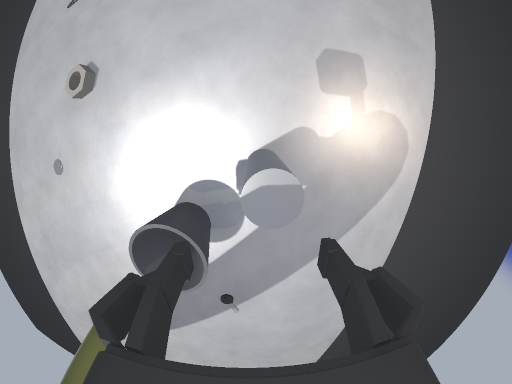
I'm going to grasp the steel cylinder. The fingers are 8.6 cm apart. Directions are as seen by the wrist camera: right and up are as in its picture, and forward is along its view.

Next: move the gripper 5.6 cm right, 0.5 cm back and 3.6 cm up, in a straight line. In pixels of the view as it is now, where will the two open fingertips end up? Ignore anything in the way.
(276, 202) and (392, 198)

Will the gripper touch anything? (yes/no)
yes
